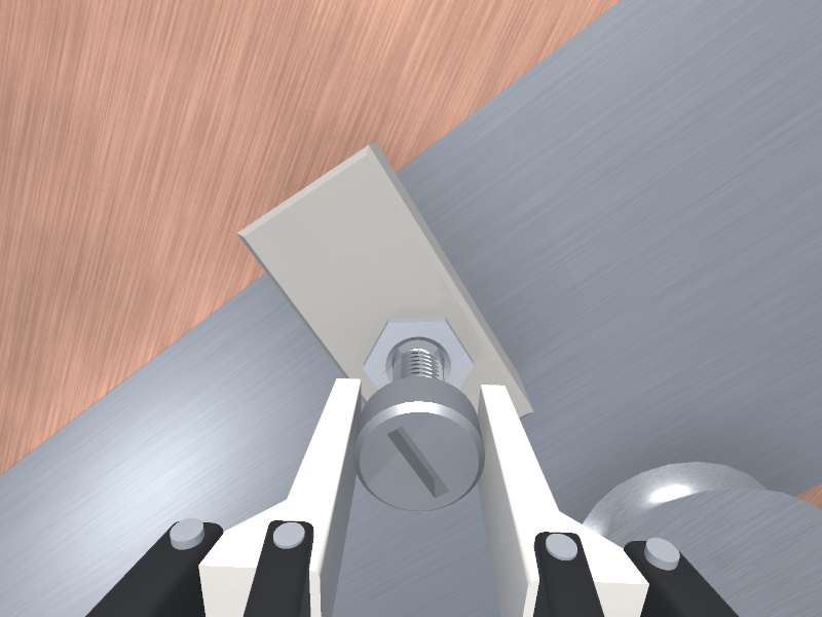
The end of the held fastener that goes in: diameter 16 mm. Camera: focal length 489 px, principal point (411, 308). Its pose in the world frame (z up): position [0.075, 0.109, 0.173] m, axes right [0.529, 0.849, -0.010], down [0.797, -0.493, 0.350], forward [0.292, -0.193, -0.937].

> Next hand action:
It's lined up and straight, so slide it straight in.
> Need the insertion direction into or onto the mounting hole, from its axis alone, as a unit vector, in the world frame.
[0.00, 0.00, -1.00]
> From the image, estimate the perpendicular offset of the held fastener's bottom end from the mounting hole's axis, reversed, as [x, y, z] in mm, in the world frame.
[-0.1, 0.0, 0.0]
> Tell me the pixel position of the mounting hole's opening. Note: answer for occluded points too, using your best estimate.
(418, 366)
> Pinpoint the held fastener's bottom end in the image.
(418, 369)
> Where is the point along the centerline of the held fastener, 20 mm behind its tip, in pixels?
(418, 403)
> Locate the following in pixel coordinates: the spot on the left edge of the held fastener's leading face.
(395, 369)
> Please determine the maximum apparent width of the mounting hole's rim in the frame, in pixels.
53
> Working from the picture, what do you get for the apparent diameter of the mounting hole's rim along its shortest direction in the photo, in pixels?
47
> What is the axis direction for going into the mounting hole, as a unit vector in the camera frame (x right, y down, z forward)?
[0.01, -0.35, 0.94]
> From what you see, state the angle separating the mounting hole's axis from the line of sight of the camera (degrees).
27
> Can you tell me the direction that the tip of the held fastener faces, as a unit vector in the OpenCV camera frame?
[0.01, -0.35, 0.94]
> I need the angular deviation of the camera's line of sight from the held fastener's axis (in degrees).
27
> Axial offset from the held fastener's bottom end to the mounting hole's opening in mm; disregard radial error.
1.7 mm
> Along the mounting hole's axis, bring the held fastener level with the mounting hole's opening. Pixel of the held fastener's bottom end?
(418, 367)
